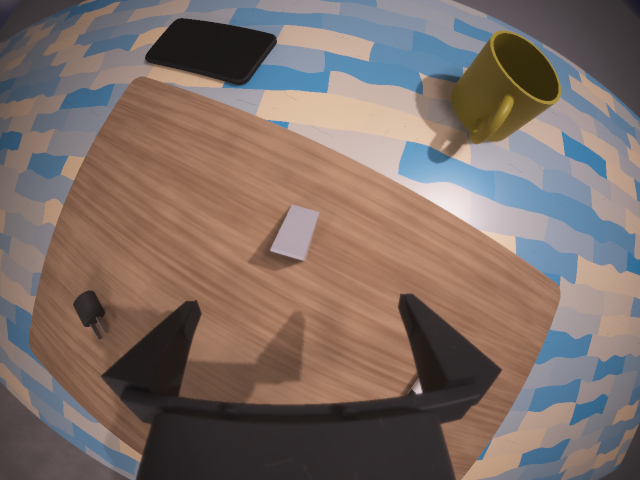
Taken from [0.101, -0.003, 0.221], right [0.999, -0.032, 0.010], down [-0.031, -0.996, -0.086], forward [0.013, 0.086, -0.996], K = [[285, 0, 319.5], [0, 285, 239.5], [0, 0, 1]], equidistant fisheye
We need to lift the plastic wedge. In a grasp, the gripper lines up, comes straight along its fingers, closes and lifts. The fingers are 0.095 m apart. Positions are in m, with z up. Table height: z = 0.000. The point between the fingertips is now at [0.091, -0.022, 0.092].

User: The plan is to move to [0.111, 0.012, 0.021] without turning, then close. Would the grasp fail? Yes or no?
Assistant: No

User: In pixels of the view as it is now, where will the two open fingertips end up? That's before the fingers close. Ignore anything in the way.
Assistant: [264, 245] and [396, 239]

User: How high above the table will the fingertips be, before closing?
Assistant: 0.021 m
